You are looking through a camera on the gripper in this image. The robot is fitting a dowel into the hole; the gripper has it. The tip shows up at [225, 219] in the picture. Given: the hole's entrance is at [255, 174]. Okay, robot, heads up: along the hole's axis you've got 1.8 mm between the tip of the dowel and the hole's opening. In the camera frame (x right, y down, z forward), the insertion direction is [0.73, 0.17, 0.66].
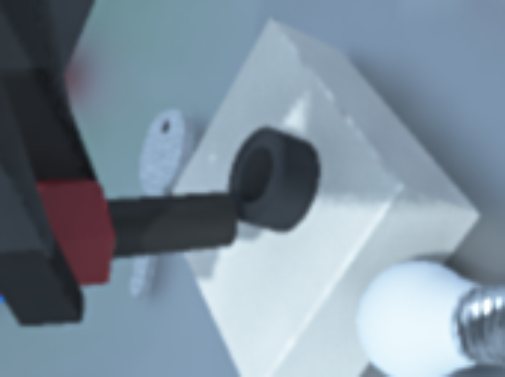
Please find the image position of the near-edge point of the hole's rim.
[270, 178]

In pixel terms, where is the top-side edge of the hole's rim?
[263, 146]

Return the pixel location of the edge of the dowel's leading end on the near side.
[237, 224]

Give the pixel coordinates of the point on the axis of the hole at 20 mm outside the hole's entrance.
[154, 140]

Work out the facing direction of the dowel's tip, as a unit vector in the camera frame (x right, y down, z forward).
[0.83, -0.14, 0.54]

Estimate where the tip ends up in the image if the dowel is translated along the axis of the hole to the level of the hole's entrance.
[234, 222]

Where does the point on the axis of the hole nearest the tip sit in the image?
[246, 171]

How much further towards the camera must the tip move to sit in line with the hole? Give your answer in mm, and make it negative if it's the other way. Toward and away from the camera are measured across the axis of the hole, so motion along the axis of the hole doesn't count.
+2

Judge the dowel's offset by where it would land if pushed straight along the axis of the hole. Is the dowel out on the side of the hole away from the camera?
Yes

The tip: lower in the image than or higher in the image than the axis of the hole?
Lower

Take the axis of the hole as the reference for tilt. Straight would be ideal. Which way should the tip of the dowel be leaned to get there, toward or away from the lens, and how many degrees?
Away from the lens, 4°

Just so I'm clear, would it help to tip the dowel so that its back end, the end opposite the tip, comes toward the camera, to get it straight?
Yes

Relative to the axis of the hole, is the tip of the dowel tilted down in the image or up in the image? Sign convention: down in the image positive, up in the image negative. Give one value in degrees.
-19

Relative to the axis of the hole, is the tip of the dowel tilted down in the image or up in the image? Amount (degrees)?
Up, 19°

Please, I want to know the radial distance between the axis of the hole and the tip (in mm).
9 mm
